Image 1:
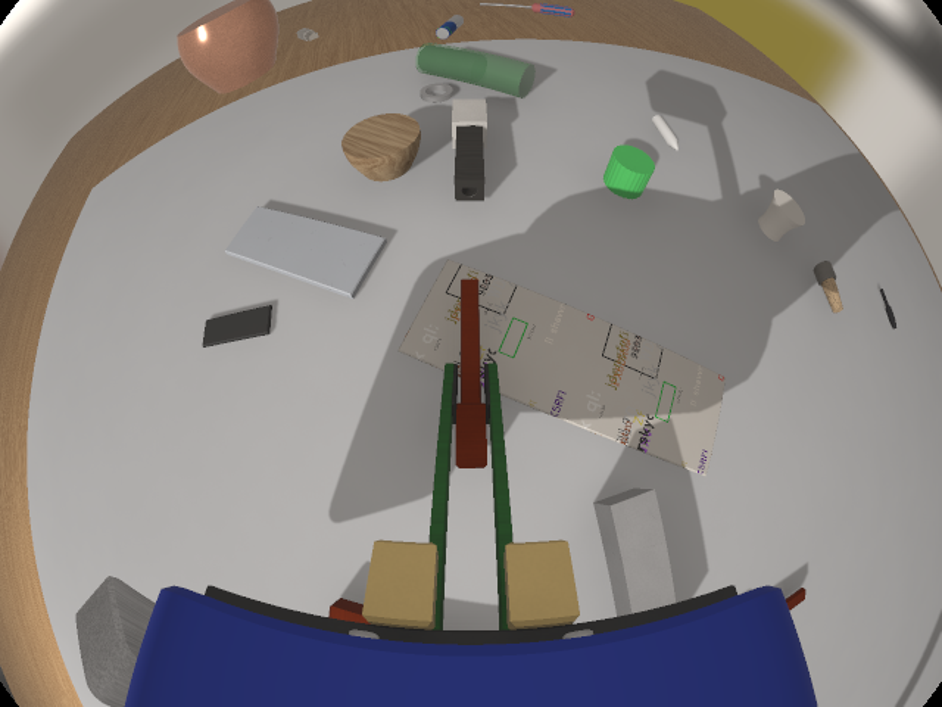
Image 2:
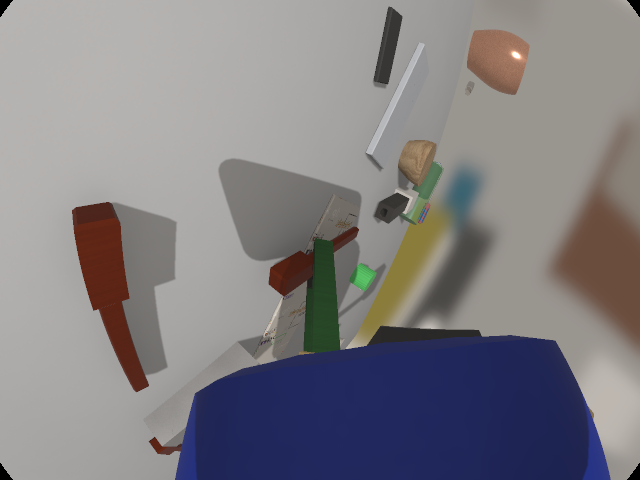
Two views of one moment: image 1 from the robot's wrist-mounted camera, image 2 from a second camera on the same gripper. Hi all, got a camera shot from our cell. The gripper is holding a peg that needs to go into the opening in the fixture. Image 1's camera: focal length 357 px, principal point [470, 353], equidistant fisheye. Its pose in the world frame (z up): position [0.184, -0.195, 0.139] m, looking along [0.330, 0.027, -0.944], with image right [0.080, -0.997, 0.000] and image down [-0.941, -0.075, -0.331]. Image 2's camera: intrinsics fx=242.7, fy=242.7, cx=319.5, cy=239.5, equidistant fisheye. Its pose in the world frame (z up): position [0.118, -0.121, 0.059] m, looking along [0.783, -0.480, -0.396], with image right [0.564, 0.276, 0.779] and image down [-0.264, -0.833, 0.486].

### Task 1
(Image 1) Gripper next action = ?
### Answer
It's lined up and straight, so slide it straight in.
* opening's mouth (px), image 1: [469, 191]
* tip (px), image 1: [469, 281]
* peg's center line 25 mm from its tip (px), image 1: [470, 337]
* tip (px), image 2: [355, 231]
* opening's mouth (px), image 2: [384, 212]
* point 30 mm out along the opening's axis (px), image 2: [369, 222]
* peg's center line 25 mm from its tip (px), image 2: [335, 244]
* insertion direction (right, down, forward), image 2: [0.58, -0.33, 0.74]
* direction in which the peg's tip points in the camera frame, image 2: [0.59, -0.34, 0.74]
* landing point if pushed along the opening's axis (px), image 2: [384, 212]
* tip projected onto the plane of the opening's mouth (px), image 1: [469, 190]
